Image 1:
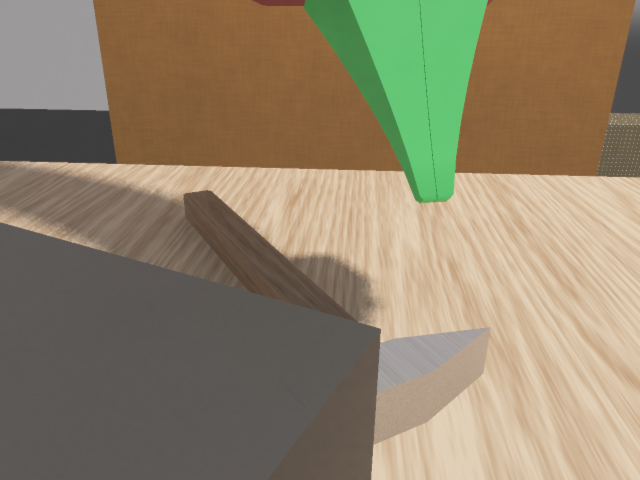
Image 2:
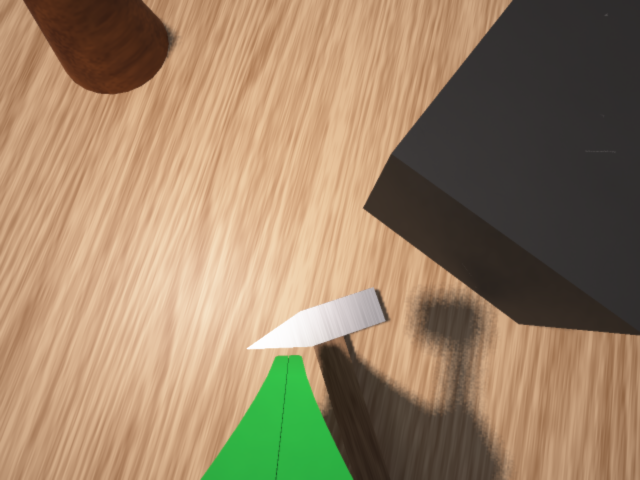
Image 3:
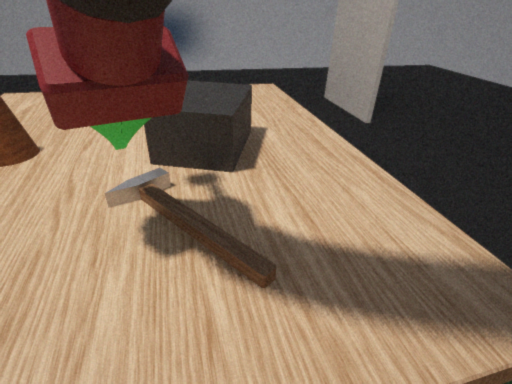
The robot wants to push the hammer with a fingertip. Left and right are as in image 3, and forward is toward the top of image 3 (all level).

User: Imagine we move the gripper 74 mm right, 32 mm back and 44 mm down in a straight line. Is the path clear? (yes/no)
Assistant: yes
